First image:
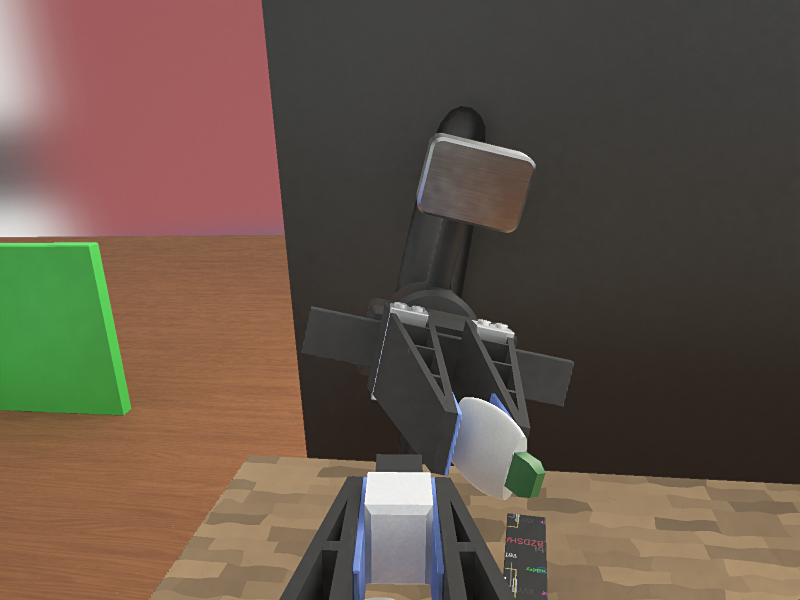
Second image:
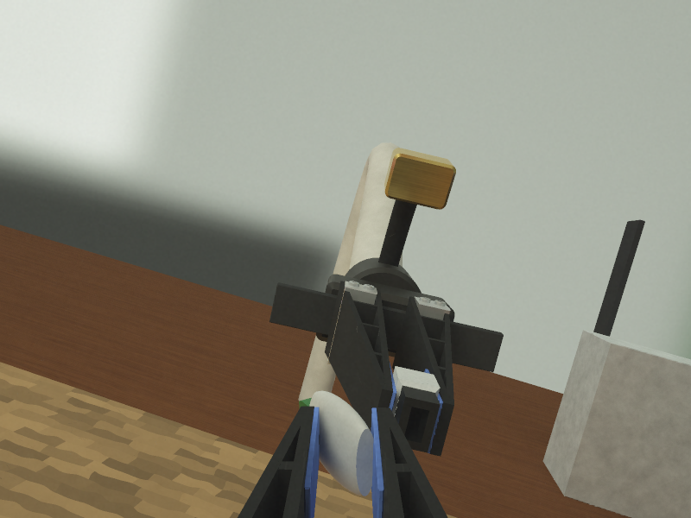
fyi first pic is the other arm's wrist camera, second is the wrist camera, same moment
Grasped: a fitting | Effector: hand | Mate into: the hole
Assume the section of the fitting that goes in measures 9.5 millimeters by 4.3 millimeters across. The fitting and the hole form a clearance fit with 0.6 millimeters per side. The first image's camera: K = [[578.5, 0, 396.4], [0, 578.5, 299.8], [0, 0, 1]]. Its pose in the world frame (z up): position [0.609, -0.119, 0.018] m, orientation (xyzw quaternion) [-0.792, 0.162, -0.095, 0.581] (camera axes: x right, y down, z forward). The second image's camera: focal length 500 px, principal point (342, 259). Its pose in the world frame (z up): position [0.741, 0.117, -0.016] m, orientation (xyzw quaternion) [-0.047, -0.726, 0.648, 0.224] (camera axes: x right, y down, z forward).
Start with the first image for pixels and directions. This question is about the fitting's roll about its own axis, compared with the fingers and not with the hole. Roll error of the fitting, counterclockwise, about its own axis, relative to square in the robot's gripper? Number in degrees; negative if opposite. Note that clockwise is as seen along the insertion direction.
+2

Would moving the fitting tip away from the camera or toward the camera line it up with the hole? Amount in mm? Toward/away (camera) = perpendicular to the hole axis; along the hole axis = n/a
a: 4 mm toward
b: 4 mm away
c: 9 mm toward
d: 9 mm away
c

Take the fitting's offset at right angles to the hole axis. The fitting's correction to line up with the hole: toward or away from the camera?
Toward

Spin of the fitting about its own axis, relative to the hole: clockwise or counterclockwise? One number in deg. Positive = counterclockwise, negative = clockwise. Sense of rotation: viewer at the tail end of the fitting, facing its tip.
+14

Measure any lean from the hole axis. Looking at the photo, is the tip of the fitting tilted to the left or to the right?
To the right.

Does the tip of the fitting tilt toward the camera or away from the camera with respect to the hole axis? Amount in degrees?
13 deg away

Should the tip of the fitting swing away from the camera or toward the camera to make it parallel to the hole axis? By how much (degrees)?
13 deg toward

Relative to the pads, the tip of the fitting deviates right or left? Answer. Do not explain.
right
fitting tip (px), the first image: (537, 485)
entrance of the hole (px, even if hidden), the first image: (398, 483)
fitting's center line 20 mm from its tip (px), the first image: (484, 446)
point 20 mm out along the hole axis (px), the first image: (399, 443)
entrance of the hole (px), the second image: (416, 425)
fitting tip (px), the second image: (303, 409)
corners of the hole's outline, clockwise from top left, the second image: (411, 406), (429, 410), (421, 443), (403, 439)
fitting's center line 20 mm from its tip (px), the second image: (339, 440)
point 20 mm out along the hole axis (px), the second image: (426, 459)
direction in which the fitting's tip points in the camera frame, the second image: [-0.54, -0.15, 0.83]
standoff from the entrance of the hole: 3 mm
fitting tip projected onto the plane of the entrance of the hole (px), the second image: (304, 406)
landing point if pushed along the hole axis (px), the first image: (540, 492)

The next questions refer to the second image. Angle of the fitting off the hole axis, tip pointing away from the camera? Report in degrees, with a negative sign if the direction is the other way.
-5

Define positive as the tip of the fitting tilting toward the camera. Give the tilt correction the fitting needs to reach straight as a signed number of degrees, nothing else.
-5

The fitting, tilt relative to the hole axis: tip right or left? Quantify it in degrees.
33 deg left

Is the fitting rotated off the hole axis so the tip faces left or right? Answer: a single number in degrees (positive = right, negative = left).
-33
